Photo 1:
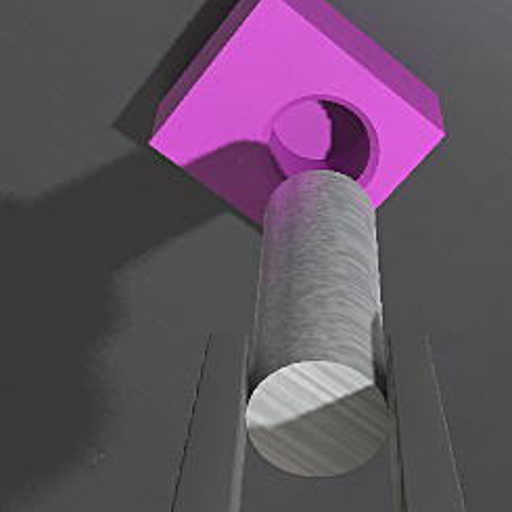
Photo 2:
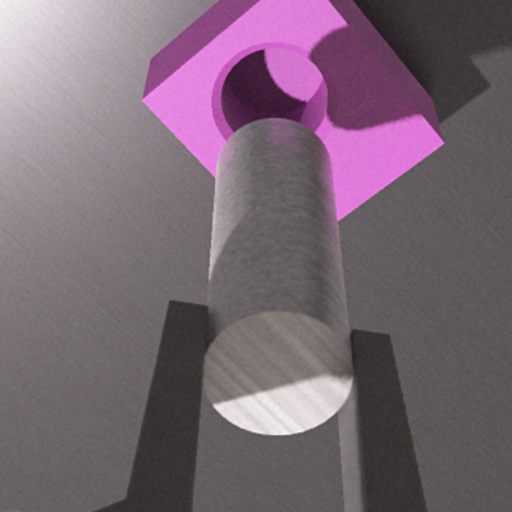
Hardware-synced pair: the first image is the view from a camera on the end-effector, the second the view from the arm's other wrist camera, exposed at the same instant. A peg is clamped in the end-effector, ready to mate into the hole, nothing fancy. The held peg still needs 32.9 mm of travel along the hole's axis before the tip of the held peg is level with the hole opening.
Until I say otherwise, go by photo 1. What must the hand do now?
It's lined up and straight, so push it straight in.
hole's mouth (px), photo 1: (319, 152)
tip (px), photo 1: (319, 221)
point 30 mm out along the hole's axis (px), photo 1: (319, 214)
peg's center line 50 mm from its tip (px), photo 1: (318, 360)
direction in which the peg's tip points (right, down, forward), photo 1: [0.01, -0.58, 0.81]
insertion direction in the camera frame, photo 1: [0.00, -0.58, 0.81]
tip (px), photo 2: (274, 172)
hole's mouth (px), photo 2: (274, 103)
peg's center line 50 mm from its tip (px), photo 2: (276, 314)
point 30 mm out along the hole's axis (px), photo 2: (275, 166)
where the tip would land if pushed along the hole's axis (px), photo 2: (273, 103)
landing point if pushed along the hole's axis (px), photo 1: (320, 152)

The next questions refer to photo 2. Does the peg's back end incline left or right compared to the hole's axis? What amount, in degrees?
right, 0.2 deg
